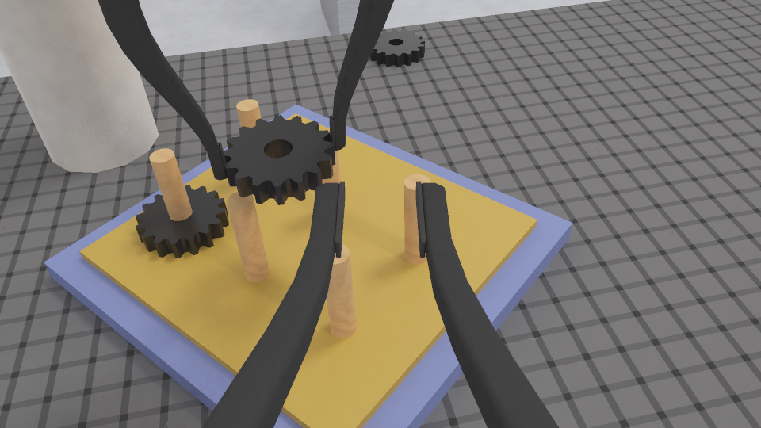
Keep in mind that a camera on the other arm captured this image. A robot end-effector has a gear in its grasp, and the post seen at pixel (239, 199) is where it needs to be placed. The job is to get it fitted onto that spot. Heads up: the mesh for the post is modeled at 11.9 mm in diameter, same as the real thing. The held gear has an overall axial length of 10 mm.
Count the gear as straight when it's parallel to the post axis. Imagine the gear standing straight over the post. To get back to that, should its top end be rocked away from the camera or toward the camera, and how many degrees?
Away from the camera, 4 degrees.
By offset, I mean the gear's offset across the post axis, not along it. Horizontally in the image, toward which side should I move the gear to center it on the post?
The left.
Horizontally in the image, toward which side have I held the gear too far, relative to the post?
The right.
